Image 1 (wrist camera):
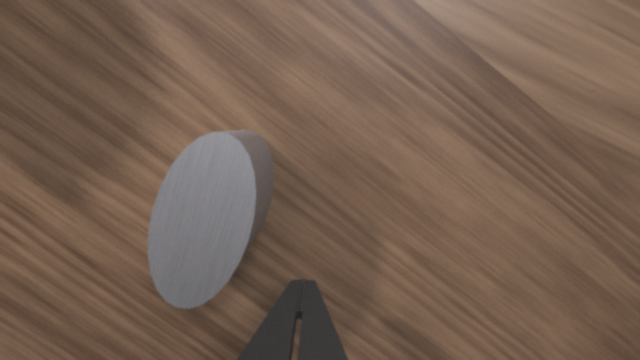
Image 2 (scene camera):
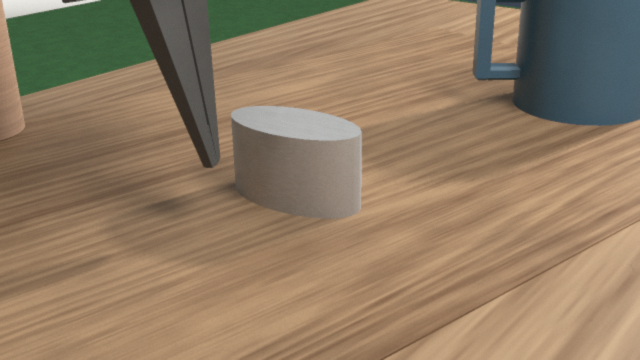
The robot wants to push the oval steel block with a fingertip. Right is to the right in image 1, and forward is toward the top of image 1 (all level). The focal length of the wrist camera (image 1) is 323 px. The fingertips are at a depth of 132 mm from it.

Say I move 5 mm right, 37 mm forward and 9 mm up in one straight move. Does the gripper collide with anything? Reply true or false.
false
